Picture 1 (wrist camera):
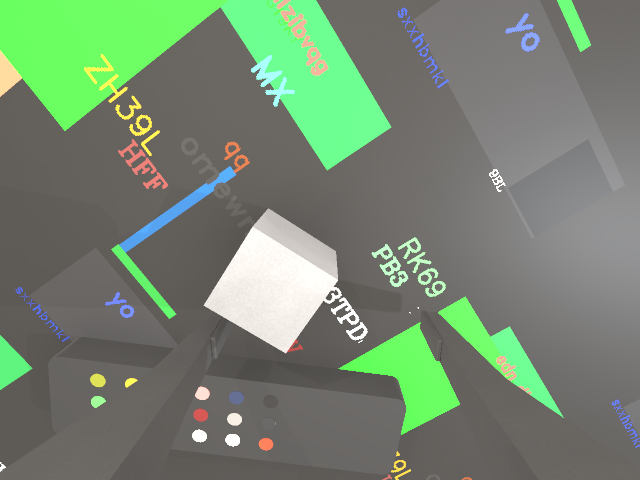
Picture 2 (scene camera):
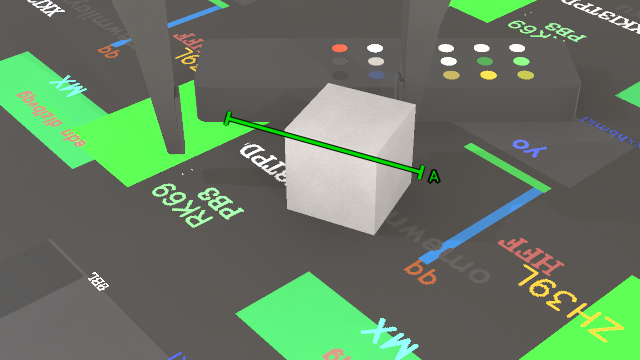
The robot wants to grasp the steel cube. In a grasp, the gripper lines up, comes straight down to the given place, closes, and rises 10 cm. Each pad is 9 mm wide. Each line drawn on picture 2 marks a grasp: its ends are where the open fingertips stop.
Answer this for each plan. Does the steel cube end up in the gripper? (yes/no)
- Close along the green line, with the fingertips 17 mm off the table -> yes
